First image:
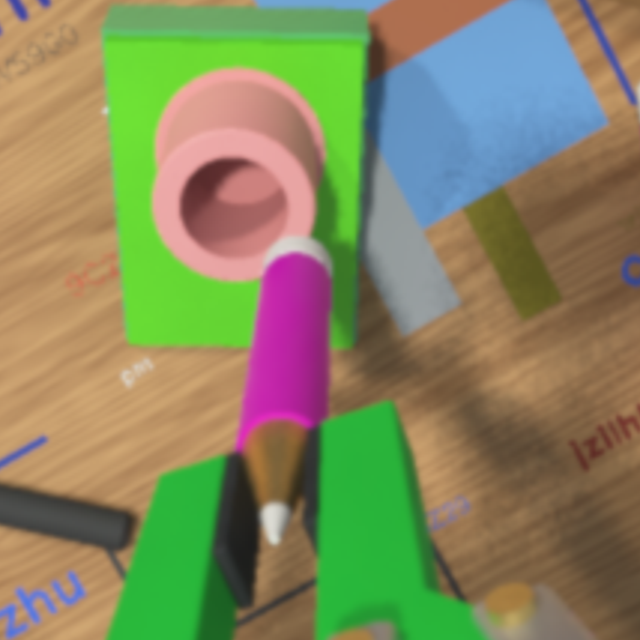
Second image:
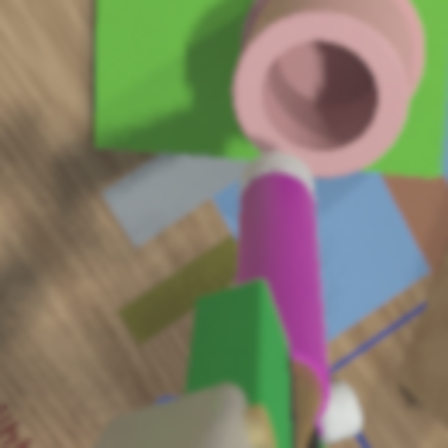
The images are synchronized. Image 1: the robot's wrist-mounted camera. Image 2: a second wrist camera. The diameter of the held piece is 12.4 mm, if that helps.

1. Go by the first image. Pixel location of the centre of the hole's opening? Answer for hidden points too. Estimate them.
(233, 209)
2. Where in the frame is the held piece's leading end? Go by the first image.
(297, 267)
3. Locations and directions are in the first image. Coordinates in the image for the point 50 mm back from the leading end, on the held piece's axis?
(287, 382)
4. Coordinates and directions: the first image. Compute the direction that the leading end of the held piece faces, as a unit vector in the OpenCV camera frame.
[0.01, -0.50, 0.86]
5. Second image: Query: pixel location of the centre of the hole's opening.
(320, 96)
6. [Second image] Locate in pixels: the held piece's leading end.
(276, 184)
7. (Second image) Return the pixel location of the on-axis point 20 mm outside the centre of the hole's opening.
(309, 137)
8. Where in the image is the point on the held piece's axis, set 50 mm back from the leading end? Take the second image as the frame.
(279, 315)
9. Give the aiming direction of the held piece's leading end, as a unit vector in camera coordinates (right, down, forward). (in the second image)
[0.00, -0.34, 0.94]
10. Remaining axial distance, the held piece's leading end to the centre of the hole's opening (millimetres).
11.9 mm
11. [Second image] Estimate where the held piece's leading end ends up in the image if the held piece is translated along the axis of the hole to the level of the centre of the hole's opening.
(284, 158)
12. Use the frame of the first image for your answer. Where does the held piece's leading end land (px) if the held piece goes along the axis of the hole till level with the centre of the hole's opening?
(298, 238)
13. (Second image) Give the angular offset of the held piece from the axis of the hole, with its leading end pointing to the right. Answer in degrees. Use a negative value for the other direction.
-7
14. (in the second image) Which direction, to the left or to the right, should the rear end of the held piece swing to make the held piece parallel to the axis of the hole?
Left
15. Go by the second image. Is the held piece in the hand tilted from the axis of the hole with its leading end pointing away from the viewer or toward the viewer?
Away
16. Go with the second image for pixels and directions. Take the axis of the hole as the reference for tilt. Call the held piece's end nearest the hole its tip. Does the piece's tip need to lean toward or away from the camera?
It needs to lean toward the camera.
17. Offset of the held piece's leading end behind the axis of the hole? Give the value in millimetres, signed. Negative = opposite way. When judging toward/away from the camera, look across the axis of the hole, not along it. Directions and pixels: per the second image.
+12.9
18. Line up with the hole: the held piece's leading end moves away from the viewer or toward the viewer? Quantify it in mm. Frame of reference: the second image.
Toward, 12.9 mm
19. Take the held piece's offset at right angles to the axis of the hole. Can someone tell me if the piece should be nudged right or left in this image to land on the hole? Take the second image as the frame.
It should be nudged right.
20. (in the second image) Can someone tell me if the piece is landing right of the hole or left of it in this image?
It's landing left of it.
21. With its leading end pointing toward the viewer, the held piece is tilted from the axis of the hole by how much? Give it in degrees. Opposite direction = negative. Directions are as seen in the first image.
-7
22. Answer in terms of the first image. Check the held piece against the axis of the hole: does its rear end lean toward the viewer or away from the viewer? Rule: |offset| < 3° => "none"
Toward
